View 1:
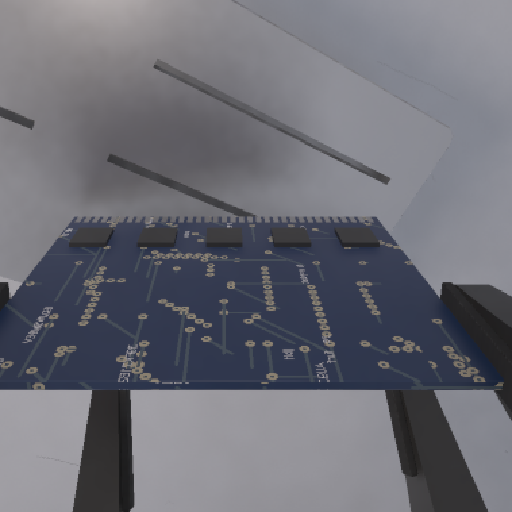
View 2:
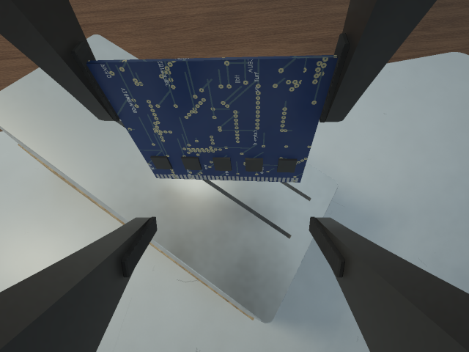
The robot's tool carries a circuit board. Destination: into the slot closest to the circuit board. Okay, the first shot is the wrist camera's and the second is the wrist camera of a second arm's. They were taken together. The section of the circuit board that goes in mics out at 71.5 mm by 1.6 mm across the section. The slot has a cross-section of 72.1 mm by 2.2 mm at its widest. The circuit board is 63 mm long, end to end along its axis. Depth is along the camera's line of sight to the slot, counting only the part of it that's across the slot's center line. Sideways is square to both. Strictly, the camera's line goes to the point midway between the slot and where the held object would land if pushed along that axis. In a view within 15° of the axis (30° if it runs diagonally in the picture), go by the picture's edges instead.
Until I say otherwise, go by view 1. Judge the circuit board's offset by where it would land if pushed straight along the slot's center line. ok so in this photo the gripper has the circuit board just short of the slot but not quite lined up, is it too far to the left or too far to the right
too far to the left

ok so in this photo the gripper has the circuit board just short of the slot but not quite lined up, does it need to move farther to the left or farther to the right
farther to the right

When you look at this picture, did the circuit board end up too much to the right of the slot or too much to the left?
left

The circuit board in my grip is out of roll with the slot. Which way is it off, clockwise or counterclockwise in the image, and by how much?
Counterclockwise, by 29°.

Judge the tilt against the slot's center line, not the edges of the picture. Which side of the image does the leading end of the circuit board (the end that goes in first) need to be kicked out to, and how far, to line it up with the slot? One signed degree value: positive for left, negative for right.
8°

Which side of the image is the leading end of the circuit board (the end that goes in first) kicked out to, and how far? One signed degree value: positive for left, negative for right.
-8°

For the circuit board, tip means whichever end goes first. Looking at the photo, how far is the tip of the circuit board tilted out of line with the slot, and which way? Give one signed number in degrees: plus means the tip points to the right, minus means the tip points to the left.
8°

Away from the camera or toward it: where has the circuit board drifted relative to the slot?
Toward it

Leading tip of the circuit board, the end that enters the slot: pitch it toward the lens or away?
Toward the lens
